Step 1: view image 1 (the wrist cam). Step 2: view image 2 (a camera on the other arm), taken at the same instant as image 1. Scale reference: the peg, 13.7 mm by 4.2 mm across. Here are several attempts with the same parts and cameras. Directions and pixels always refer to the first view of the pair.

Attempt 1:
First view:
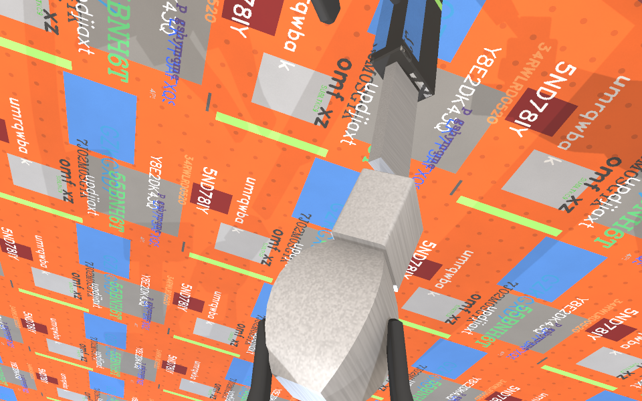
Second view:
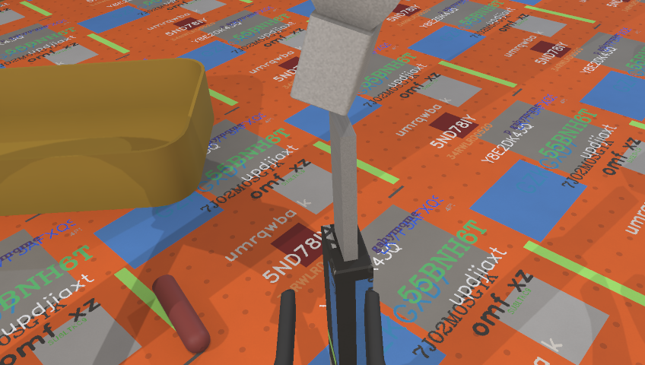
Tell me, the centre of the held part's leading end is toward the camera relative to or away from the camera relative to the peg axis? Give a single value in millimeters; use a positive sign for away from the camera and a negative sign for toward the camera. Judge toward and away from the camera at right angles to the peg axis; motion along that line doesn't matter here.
-1.7

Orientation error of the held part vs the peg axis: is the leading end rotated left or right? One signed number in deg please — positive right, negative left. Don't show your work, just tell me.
14

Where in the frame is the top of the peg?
(388, 176)

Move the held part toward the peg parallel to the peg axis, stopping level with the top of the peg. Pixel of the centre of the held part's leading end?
(397, 172)

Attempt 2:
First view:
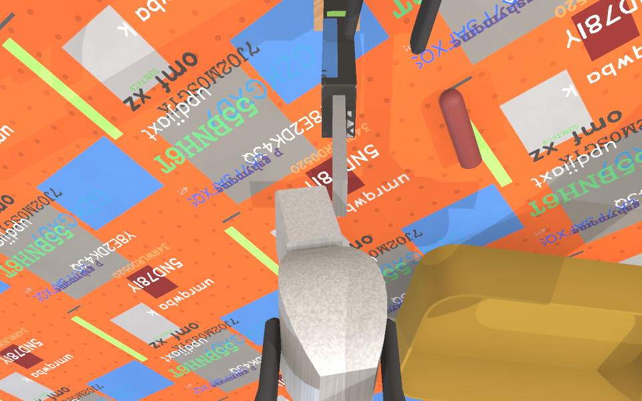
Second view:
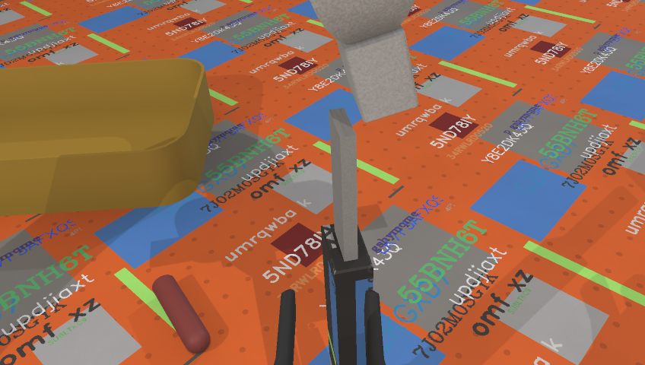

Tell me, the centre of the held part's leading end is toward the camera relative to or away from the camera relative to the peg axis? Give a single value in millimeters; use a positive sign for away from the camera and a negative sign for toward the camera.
3.2

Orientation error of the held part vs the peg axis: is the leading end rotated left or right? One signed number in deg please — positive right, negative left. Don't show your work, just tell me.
-13

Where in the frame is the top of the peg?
(339, 198)

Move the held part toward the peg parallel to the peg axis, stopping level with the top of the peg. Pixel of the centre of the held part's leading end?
(300, 206)

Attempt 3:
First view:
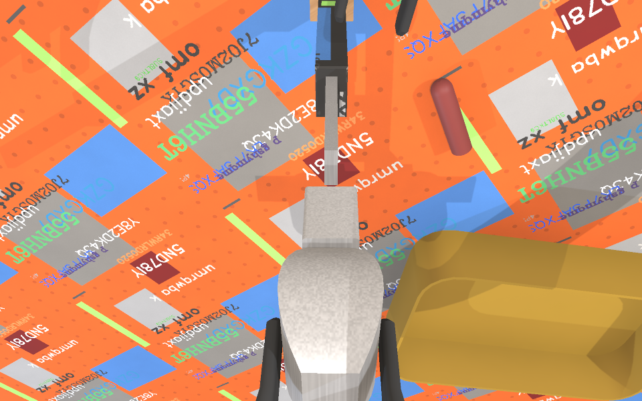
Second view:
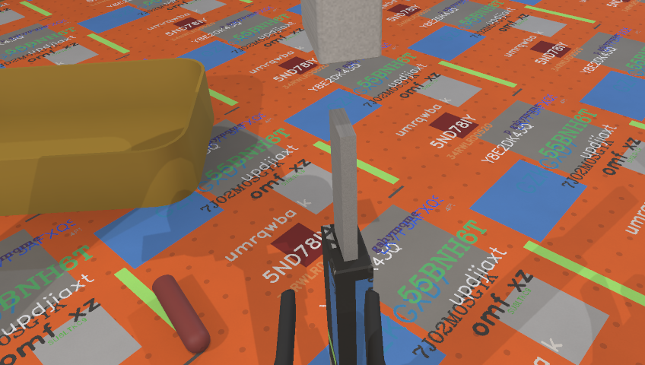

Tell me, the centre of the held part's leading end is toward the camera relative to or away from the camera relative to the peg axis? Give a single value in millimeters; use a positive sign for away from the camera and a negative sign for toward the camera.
0.0

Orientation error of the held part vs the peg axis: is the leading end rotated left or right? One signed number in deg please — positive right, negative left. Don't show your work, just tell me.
0

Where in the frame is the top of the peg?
(331, 168)

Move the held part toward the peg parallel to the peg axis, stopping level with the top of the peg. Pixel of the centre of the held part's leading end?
(331, 168)

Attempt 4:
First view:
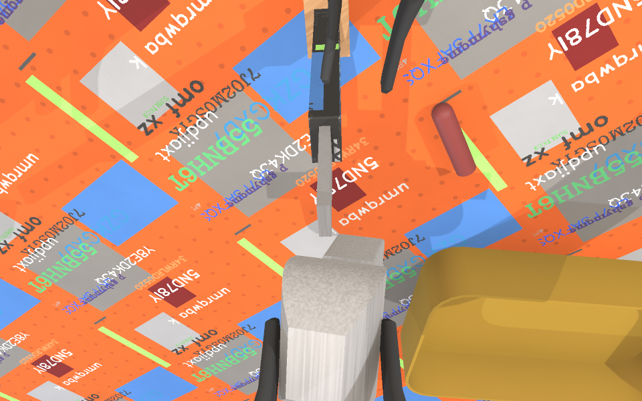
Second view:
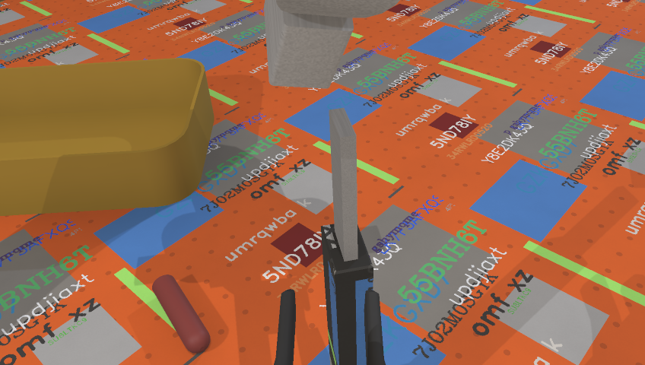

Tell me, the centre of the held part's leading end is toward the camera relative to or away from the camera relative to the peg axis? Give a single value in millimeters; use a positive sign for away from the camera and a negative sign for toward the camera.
0.5

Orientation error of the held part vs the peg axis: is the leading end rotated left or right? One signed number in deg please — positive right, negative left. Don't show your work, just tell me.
11

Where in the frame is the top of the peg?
(324, 221)

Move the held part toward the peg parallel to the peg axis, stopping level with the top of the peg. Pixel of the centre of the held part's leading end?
(356, 222)
